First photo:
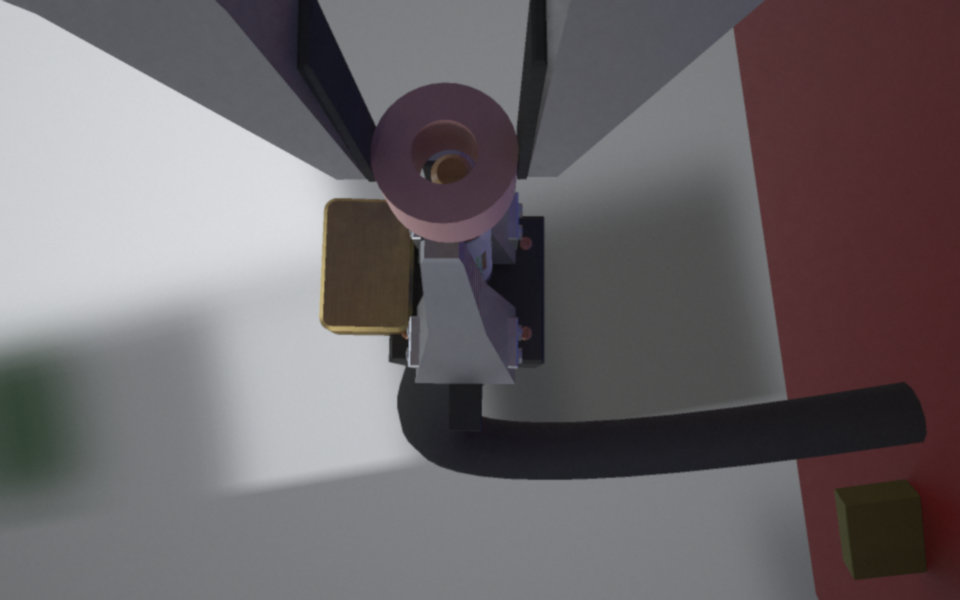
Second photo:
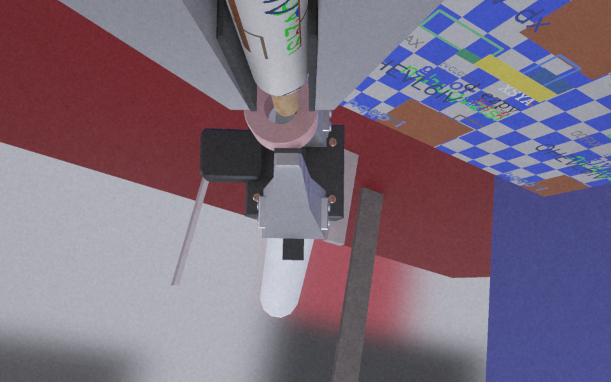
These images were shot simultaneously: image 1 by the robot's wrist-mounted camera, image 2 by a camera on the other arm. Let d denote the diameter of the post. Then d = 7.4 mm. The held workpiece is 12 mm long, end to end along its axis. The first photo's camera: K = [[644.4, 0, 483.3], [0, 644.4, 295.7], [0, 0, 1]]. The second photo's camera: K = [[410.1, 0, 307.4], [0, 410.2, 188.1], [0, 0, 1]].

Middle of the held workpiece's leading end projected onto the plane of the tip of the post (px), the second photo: x=280, y=105
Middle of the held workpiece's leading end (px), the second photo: x=280, y=107
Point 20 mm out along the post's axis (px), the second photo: x=289, y=123
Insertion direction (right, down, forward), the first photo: [0.02, 0.14, 0.99]
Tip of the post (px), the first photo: x=451, y=172
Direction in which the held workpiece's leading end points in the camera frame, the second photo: [-0.03, -0.12, -0.99]
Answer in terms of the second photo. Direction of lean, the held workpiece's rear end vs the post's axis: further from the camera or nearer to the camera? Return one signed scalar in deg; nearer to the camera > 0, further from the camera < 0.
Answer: 1
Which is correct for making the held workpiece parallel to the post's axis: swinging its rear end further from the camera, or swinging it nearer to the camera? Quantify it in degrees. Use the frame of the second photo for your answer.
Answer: Further, 1°
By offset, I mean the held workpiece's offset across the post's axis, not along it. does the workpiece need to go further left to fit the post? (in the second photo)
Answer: no
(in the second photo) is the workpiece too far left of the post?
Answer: yes
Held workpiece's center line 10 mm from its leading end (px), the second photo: x=283, y=117
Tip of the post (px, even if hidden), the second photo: x=286, y=105
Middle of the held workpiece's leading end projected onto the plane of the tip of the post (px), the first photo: x=451, y=182
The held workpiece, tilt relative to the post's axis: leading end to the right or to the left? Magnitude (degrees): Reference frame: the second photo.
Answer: Left, 1°
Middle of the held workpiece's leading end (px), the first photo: x=450, y=178
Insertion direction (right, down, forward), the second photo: [0.00, -0.11, -0.99]
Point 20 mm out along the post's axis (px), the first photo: x=442, y=125
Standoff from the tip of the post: 2.2 mm
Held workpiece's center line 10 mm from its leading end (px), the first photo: x=445, y=156
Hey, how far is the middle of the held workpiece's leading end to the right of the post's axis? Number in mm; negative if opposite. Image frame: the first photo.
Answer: -0.4
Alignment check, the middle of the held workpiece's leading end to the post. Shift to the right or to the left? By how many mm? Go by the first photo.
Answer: Right, 0.4 mm
